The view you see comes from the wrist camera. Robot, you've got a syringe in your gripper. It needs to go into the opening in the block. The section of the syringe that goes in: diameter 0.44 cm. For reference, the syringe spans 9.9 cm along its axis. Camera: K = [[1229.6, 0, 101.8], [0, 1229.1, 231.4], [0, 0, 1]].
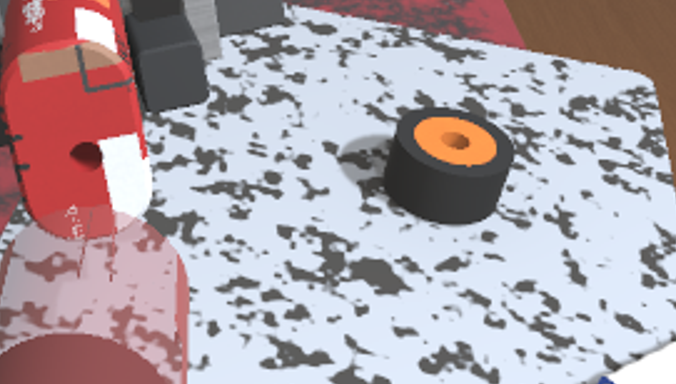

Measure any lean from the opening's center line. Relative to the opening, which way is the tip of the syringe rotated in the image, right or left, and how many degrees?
Right, 7 degrees

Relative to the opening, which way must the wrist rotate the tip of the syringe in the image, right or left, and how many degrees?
Left, 7 degrees

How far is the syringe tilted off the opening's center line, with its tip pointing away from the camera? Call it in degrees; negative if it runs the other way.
-3

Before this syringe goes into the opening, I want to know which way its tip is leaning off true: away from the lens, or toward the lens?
Toward the lens

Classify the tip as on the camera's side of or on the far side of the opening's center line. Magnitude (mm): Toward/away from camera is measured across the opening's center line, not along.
camera's side, 1.1 mm

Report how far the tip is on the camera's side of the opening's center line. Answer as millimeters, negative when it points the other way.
1.1

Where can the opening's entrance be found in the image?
(86, 157)

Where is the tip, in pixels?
(103, 215)

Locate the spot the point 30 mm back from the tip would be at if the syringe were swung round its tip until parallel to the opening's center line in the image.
(114, 336)

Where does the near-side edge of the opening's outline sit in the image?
(85, 141)

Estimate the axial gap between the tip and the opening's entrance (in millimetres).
21.5 mm

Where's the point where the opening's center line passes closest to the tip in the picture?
(91, 223)

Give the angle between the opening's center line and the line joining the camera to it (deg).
25°

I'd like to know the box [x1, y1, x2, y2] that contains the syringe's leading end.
[90, 203, 116, 226]
